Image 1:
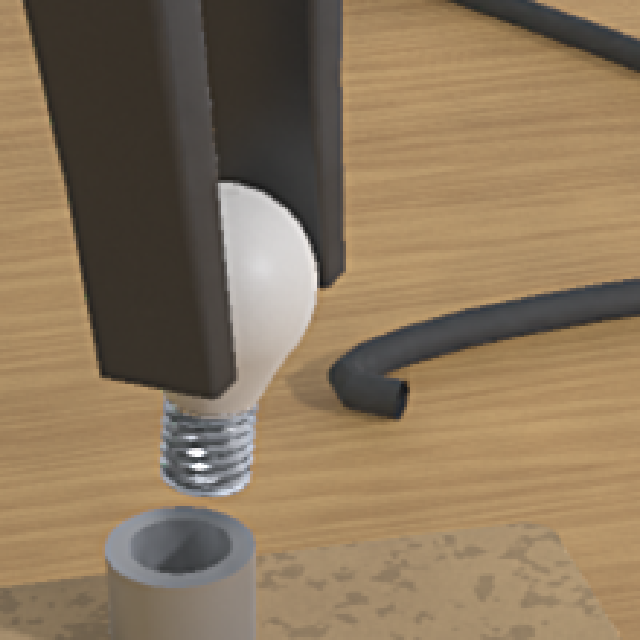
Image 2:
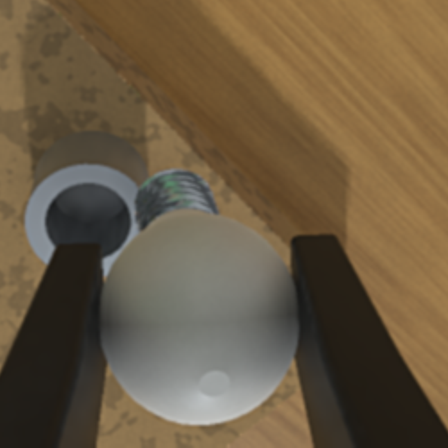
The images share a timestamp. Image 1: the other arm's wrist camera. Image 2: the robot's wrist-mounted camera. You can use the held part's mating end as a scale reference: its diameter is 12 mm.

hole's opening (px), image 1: [179, 545]
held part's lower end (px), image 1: [204, 477]
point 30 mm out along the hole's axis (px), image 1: [171, 324]
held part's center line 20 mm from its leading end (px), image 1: [214, 332]
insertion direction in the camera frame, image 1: [0.03, 0.80, 0.59]
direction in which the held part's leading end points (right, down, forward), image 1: [-0.05, 0.82, 0.57]
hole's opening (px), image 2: [88, 222]
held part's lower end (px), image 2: [173, 202]
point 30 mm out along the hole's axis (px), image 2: [77, 344]
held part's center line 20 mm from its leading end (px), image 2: [191, 284]
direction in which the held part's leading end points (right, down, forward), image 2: [-0.12, -0.32, 0.94]
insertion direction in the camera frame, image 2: [-0.05, -0.26, 0.96]
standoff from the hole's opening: 2.2 mm
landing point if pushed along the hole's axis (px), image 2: [172, 196]
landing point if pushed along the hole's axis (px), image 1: [205, 491]

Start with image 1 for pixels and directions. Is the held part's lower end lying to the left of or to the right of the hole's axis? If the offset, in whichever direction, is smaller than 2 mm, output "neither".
right

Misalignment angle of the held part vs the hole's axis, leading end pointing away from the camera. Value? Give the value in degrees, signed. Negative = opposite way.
-1

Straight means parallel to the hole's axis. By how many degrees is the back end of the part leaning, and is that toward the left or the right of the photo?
5°, toward the right.

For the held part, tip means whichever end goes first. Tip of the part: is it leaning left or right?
Left.

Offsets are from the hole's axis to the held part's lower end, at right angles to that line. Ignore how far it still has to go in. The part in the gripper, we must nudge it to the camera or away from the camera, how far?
To the camera, 12.7 mm.

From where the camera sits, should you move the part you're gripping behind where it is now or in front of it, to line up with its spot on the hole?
In front
